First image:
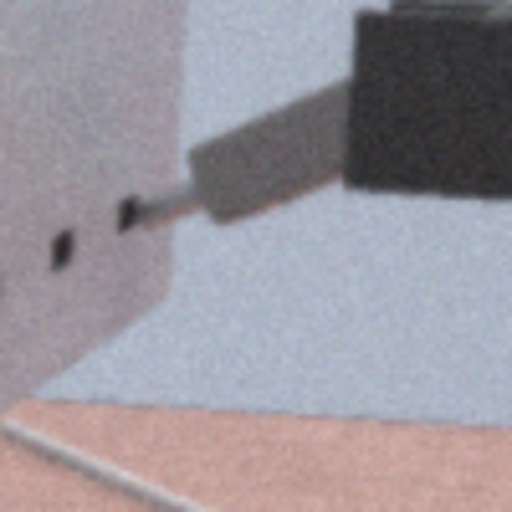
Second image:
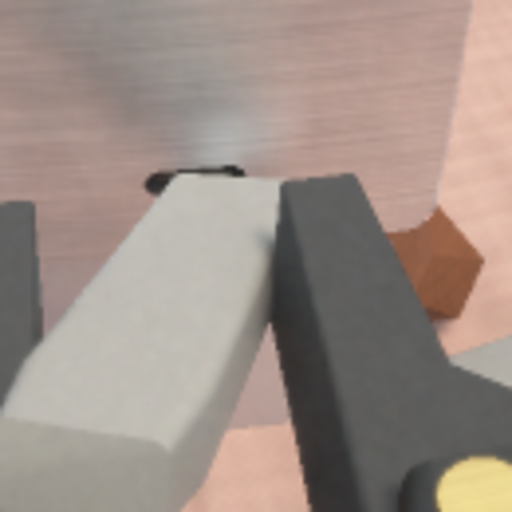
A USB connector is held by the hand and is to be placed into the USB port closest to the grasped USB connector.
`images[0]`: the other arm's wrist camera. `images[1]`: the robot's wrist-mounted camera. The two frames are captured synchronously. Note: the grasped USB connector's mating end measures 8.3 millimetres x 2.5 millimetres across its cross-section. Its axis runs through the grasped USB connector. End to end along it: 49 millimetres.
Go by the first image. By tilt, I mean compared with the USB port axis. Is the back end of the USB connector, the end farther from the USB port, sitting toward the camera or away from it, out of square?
Toward the camera

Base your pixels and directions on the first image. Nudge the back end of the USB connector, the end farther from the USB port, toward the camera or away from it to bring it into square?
Away from it

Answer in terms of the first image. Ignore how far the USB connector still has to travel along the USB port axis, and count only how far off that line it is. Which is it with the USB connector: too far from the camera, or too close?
Too far from the camera, 4 mm.

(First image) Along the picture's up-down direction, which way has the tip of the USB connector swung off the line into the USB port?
Downward
